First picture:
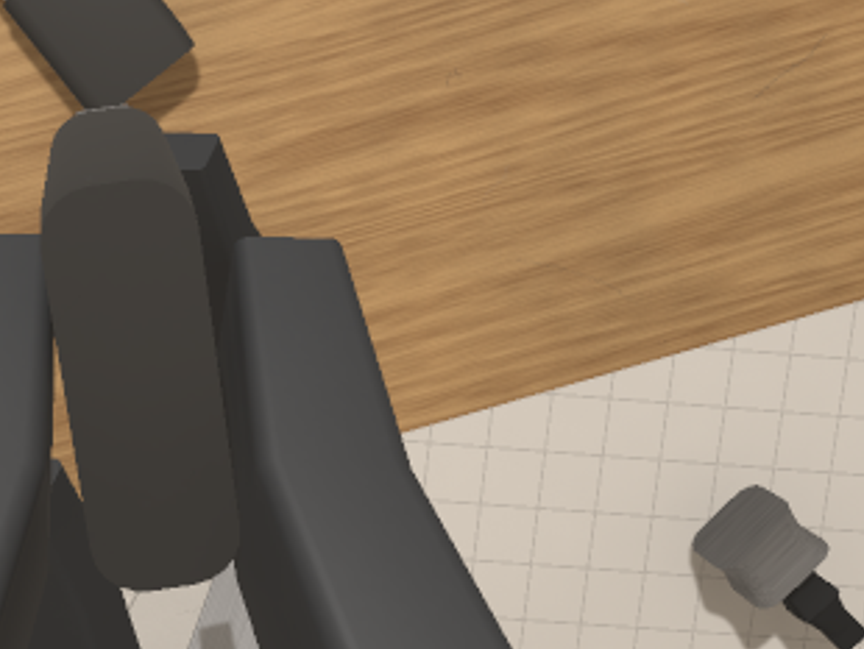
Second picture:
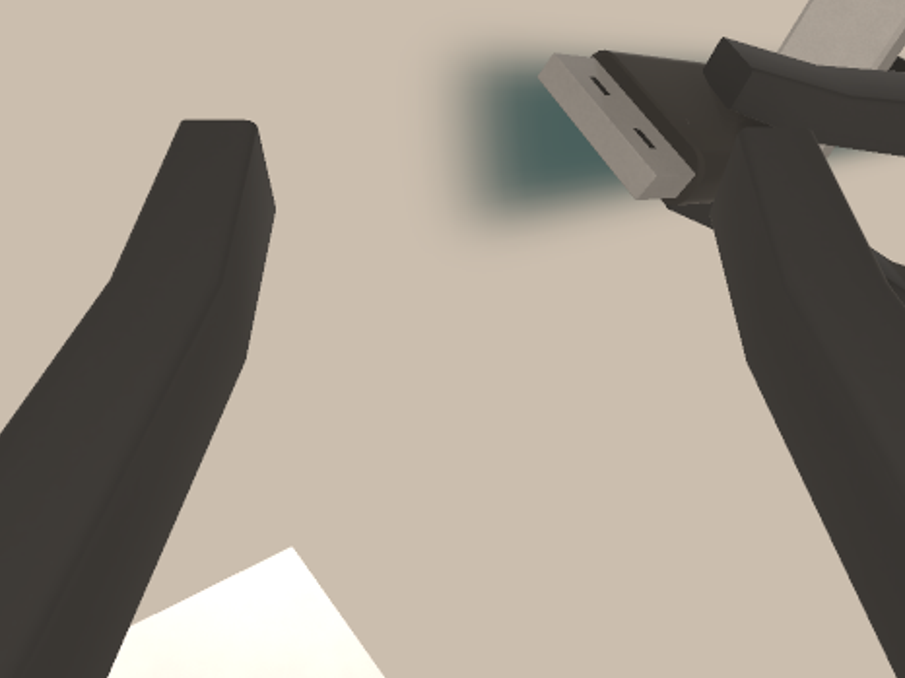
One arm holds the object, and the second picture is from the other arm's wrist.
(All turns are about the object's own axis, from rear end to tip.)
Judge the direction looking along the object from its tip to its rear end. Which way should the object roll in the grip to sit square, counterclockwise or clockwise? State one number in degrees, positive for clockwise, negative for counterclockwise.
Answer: -9.6
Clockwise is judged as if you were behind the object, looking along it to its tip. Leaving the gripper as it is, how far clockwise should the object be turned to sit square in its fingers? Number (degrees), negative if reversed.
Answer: 9.6
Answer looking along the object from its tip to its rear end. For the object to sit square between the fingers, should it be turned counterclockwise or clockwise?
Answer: counterclockwise
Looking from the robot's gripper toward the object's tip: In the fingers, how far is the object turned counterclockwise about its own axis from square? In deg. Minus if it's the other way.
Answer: 9.6
